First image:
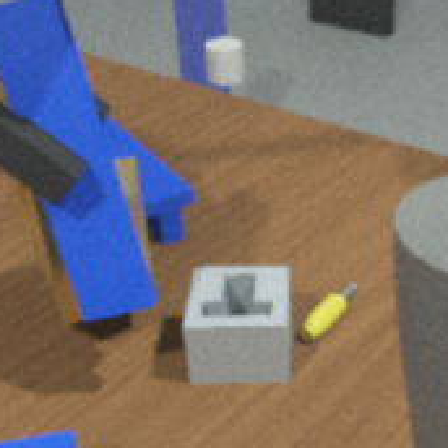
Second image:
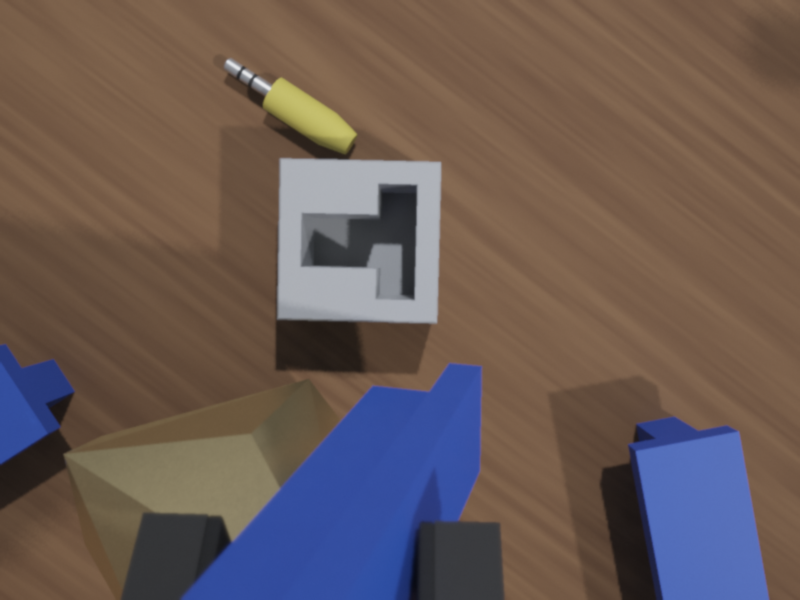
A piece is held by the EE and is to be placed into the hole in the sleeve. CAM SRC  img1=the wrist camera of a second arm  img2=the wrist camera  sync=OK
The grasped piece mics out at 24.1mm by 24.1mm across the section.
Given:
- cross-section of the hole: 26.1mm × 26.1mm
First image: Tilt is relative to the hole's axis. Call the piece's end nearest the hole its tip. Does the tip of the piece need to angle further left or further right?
Further left
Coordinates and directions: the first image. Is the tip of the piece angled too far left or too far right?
Too far right
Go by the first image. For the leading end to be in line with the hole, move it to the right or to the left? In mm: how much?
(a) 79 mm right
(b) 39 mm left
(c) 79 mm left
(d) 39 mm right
d
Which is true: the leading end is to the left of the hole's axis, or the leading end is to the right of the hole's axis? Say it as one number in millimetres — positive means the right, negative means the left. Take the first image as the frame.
-39
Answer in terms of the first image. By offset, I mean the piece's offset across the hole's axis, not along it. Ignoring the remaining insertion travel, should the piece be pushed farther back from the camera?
Yes.
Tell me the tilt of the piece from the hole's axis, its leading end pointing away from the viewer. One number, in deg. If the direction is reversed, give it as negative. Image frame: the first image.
-18
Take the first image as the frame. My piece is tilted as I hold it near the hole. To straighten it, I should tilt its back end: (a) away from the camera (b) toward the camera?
b
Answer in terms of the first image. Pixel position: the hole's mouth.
(238, 294)
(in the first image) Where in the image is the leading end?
(126, 301)
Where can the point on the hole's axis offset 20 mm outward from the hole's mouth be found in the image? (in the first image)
(234, 248)
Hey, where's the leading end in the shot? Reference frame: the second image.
(426, 413)
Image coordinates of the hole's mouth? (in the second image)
(358, 241)
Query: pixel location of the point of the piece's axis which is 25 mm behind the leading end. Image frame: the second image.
(390, 466)
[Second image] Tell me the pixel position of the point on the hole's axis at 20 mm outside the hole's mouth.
(351, 239)
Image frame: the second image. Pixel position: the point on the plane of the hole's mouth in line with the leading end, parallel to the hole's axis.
(425, 405)
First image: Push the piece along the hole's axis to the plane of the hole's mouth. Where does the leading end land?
(130, 322)
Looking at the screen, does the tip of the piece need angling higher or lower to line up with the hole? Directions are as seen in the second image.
Lower
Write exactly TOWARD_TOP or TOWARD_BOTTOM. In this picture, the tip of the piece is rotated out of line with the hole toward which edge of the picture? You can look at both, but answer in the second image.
TOWARD_TOP
